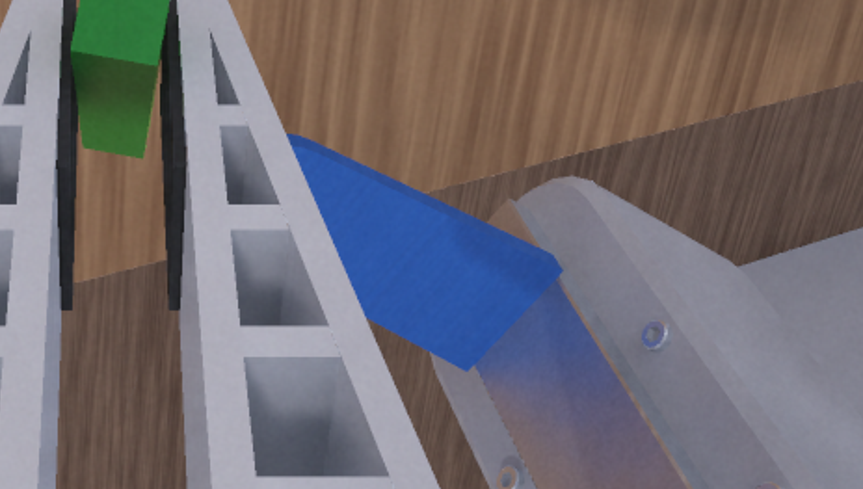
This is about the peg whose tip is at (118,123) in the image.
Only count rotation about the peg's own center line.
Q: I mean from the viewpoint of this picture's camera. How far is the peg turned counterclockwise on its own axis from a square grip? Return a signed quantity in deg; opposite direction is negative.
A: -10
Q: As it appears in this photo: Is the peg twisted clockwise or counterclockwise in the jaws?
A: clockwise
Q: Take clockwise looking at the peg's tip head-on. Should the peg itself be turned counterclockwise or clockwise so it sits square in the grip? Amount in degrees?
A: clockwise, 10°
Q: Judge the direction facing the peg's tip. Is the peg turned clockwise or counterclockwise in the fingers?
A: counterclockwise
